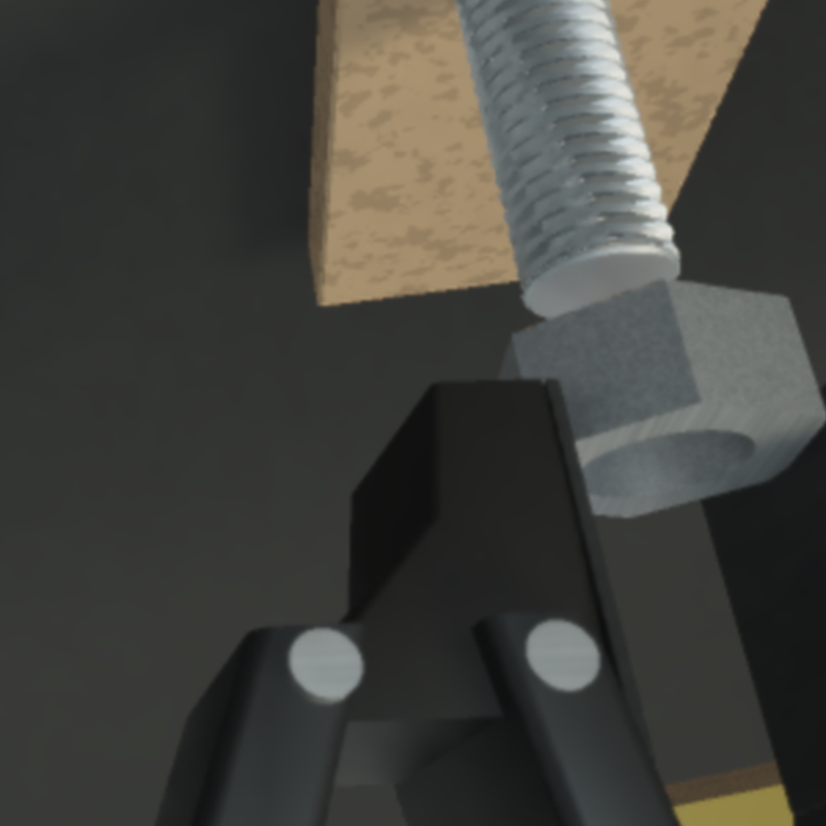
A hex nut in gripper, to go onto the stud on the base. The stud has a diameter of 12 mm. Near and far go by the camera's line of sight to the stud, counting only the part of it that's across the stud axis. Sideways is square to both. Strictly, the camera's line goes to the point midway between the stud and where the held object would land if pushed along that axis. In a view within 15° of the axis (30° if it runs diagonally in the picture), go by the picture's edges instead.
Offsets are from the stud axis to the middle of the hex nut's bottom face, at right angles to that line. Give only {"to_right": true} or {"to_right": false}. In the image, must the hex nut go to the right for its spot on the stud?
{"to_right": false}
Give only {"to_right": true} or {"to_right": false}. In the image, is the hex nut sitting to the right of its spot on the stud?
{"to_right": true}
